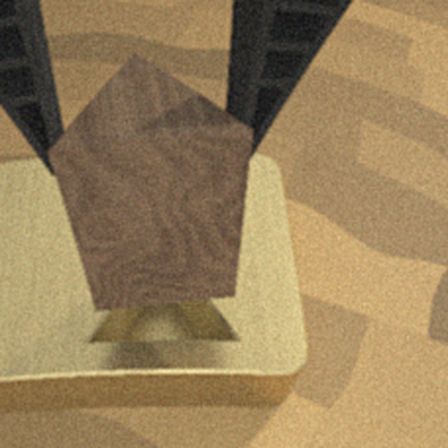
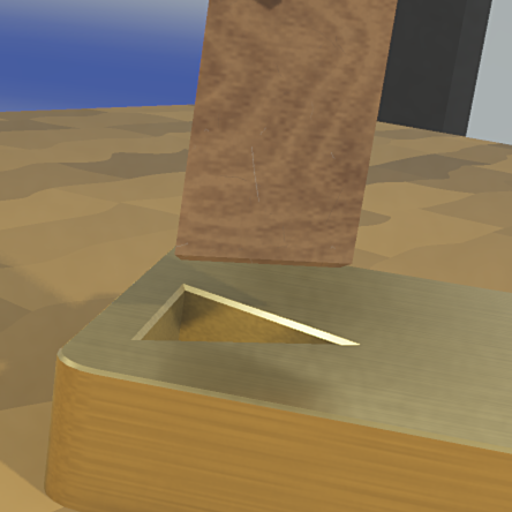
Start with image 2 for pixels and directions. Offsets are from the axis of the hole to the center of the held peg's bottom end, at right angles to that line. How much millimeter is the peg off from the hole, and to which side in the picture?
1.0 mm to the right
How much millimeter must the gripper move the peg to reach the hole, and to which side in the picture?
1.0 mm to the left
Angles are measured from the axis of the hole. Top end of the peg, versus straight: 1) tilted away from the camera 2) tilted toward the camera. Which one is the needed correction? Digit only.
2
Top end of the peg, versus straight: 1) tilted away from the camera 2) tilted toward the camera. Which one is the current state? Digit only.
1
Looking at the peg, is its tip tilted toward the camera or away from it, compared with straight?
toward
